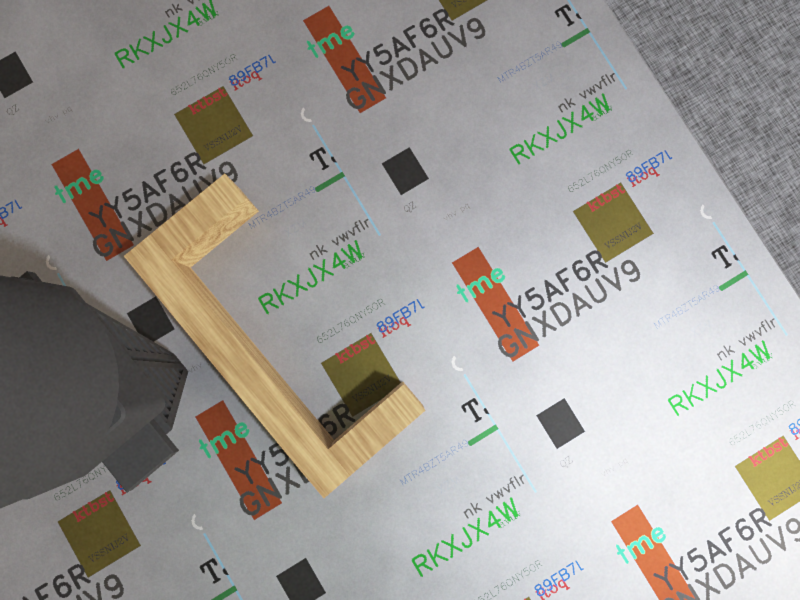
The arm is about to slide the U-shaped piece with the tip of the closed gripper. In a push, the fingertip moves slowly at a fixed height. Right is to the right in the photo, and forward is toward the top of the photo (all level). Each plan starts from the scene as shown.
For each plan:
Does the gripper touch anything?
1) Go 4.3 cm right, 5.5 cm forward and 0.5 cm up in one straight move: Yes.
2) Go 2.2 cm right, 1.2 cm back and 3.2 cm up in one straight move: No.
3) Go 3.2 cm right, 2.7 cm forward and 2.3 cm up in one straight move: Yes.
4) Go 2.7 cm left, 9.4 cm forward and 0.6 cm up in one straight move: Yes.
